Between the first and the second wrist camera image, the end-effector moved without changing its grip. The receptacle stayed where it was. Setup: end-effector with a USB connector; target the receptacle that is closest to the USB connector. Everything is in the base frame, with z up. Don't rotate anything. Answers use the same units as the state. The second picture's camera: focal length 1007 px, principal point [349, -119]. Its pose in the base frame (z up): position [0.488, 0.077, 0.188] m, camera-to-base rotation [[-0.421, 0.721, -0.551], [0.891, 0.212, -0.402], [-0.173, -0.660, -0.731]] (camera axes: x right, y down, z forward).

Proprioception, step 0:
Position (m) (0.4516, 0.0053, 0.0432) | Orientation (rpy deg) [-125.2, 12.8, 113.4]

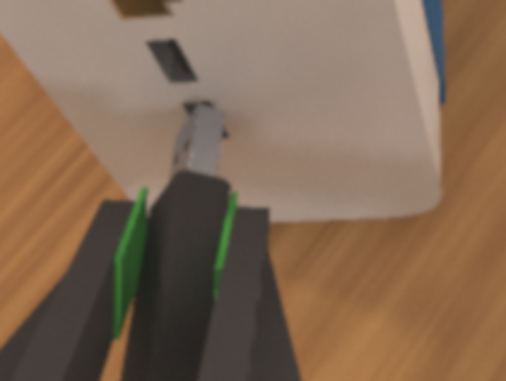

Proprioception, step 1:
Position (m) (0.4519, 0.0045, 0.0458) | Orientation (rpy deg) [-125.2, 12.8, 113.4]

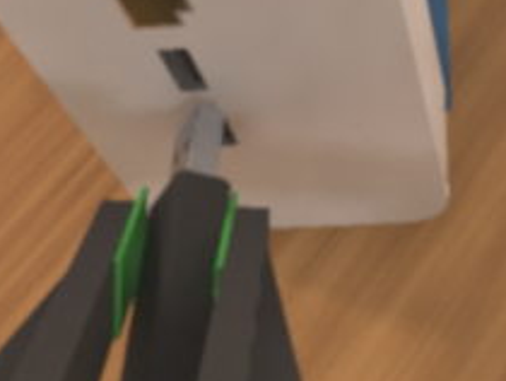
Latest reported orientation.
[-125.2, 12.8, 113.4]
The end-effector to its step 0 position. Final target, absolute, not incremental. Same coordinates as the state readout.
(0.4516, 0.0053, 0.0432)
